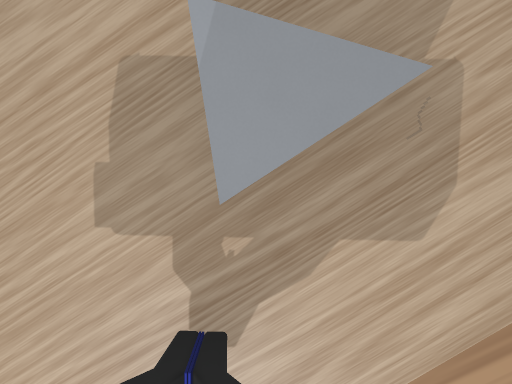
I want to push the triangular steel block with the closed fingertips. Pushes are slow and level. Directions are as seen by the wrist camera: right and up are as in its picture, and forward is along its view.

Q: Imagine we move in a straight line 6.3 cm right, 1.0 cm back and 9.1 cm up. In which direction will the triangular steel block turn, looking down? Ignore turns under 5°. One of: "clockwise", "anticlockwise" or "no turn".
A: anticlockwise

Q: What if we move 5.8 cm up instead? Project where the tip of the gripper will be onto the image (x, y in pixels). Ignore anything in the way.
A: (201, 183)
